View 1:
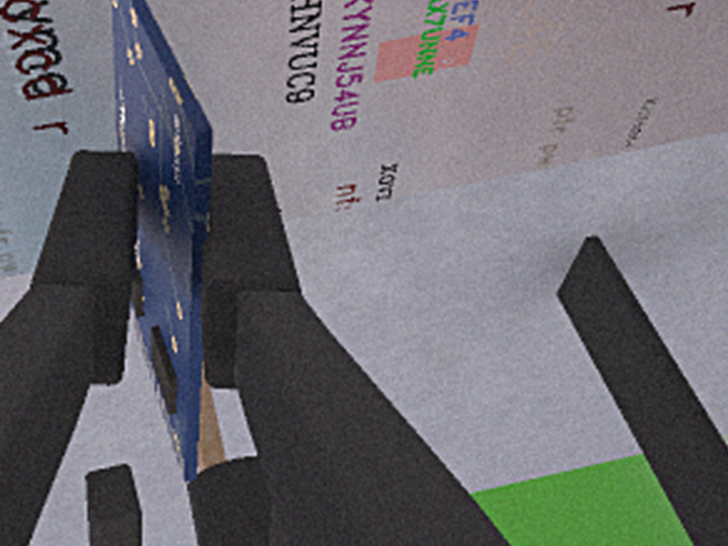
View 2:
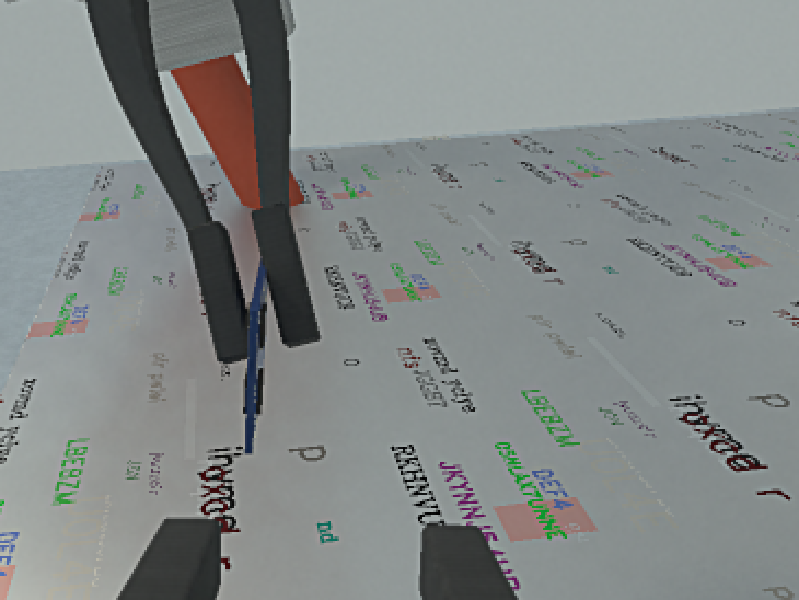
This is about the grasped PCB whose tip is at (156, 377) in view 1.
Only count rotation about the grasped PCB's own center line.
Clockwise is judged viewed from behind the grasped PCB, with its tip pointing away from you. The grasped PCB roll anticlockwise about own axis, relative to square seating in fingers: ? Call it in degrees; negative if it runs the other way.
18.6
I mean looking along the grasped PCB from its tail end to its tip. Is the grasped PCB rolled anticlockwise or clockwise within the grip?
Anticlockwise
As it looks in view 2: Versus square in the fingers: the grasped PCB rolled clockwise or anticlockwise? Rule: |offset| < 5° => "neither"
Clockwise
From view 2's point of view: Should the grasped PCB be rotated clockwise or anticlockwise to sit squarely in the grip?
Anticlockwise
